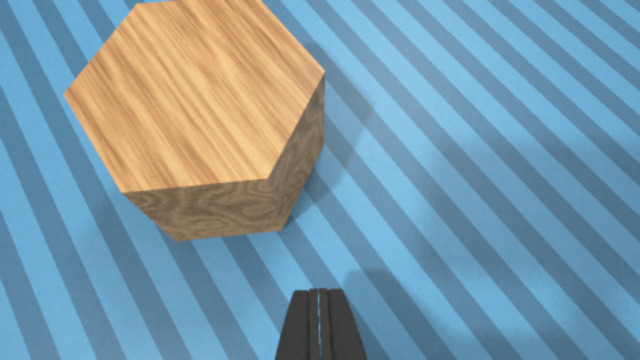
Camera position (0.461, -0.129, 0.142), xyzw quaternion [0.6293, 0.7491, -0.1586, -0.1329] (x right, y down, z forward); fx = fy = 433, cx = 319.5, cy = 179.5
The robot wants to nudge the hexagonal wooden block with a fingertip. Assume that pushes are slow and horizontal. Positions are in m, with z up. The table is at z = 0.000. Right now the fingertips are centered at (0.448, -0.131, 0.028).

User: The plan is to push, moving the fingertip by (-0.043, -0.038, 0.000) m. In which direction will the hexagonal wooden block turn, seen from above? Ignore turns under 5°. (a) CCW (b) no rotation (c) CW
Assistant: b
